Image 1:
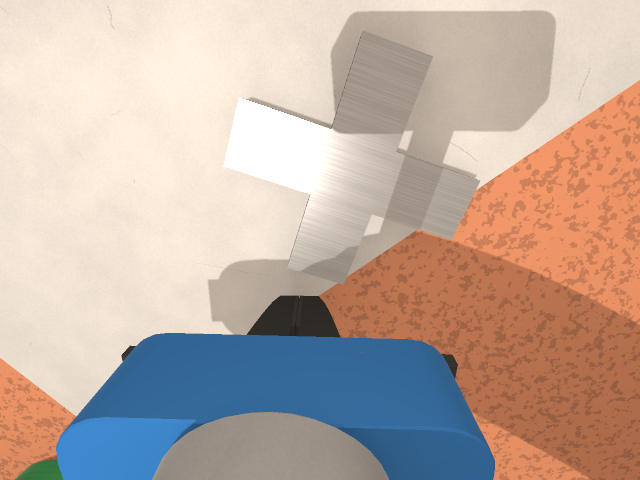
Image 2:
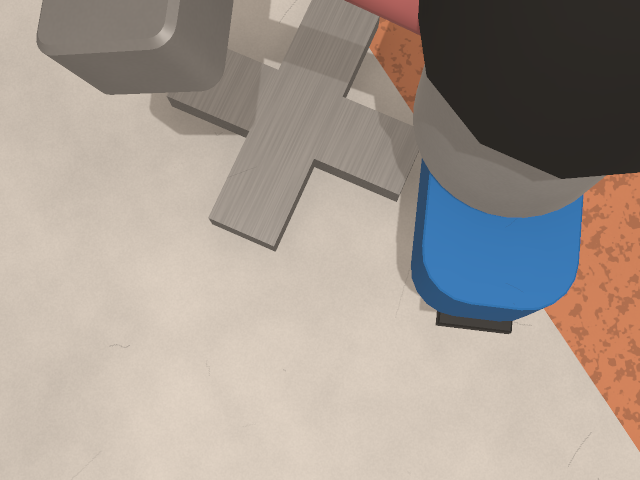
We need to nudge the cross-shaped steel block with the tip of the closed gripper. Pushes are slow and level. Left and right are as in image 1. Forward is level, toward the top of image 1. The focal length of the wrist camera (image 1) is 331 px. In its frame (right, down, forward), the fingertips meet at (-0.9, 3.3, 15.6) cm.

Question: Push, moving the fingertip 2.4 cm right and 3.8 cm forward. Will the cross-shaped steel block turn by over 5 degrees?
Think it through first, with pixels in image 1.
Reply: The push goes from (299, 310) to (353, 234).
In image 1, it goes mostly up.
The center of mass is at (351, 171).
The push's line passes right of the center of mass.
Pushing up, right of the center of mass, turns it counterclockwise.
Answer: Yes.

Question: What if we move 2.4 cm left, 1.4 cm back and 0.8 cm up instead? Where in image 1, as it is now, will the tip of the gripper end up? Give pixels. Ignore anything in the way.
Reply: (247, 345)
